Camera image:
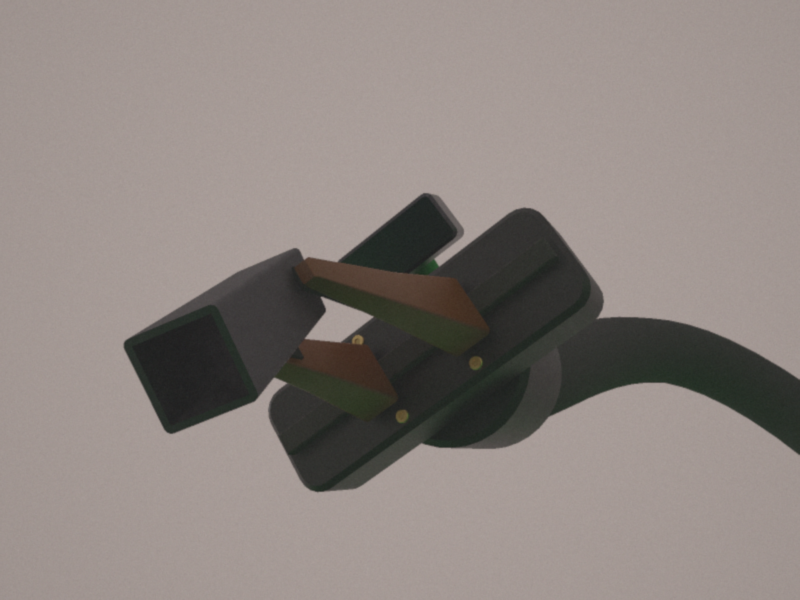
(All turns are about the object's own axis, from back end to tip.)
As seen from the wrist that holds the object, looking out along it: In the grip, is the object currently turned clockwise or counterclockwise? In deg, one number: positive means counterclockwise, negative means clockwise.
+16
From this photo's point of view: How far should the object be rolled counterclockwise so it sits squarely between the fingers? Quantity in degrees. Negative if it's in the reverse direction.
+16
